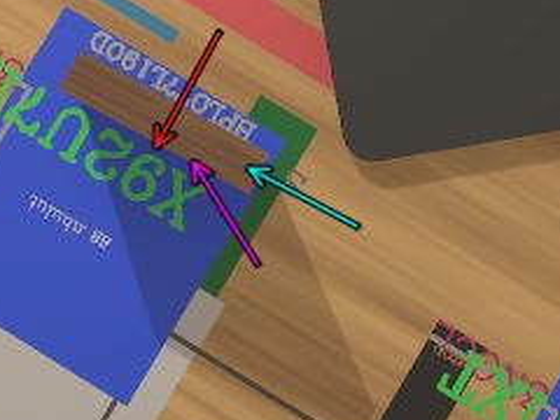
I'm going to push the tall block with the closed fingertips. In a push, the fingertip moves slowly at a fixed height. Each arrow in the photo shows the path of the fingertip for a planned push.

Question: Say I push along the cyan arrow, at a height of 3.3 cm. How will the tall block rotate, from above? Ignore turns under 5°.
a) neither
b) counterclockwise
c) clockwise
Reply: a
